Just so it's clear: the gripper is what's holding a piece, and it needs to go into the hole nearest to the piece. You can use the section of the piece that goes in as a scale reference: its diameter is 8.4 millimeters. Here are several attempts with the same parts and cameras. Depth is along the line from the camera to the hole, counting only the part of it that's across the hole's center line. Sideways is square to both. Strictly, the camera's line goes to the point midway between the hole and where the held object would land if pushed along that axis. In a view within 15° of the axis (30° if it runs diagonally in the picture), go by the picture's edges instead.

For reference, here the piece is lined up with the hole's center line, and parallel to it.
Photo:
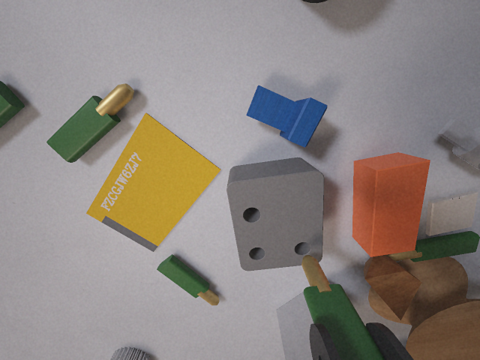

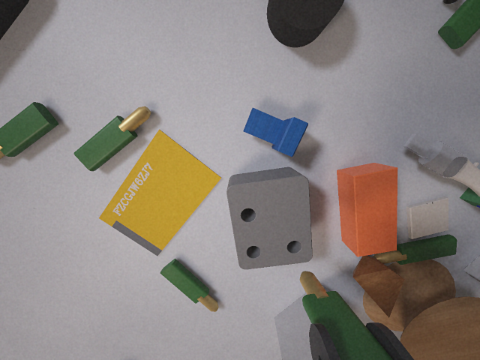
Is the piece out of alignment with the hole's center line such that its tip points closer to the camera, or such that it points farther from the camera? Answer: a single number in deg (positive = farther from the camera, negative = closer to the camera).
10
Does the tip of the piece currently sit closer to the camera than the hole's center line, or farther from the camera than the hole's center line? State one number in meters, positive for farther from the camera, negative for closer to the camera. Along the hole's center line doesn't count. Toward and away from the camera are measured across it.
0.0042
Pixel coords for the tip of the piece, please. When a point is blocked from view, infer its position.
(305, 275)

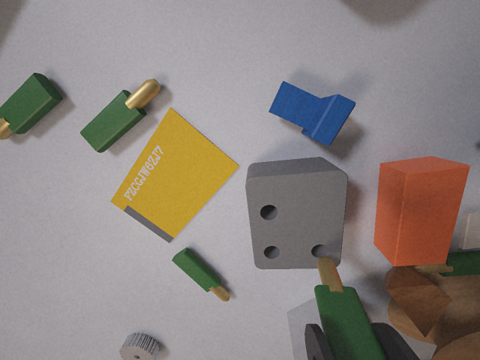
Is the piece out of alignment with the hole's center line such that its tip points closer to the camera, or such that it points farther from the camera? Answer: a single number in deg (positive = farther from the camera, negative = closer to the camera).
3
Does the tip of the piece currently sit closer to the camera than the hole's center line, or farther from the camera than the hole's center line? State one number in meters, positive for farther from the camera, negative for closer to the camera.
0.0014
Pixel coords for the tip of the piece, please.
(324, 259)

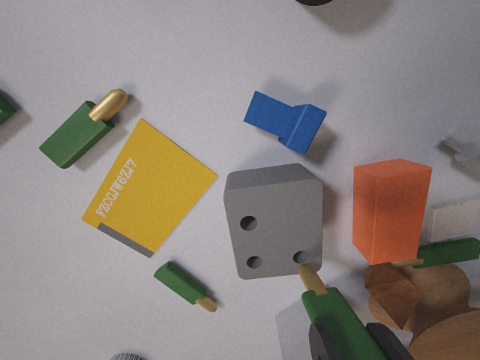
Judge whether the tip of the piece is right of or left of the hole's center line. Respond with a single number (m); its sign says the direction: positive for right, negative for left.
-0.0009
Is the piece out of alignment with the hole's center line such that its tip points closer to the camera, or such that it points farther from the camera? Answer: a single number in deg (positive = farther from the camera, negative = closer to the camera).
9
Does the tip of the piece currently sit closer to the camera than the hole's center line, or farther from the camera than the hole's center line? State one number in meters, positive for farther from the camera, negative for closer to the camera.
0.0028
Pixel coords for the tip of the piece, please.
(304, 267)

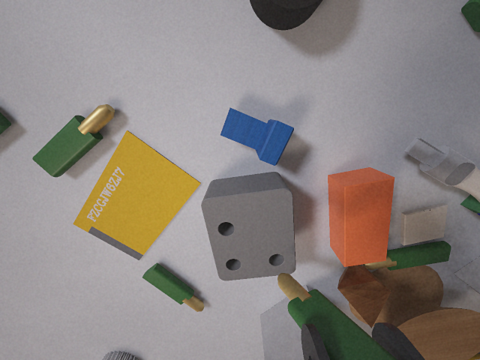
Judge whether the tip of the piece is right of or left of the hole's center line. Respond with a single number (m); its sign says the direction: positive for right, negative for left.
0.0003
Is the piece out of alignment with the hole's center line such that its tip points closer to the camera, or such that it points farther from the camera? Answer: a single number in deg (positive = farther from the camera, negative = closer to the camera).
13
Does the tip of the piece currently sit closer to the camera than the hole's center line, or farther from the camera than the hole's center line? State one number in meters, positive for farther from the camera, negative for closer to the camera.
-0.0002
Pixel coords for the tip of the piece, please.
(281, 277)

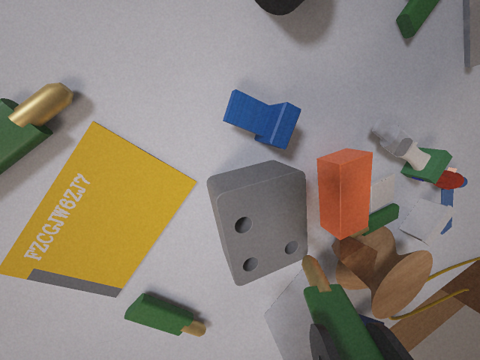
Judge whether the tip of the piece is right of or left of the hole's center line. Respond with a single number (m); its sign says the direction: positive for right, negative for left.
0.0022
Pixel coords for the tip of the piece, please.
(307, 258)

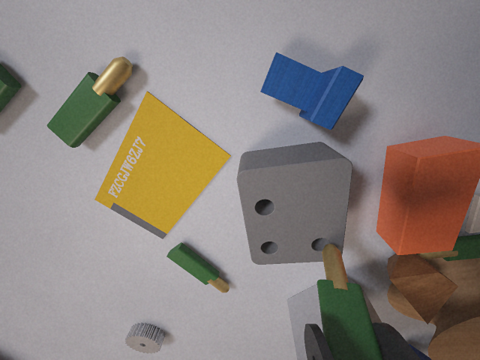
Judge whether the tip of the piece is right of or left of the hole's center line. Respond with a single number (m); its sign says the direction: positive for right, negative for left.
0.0036
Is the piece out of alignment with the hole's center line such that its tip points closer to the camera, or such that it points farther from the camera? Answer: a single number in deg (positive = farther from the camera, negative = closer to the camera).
-6
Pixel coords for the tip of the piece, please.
(330, 246)
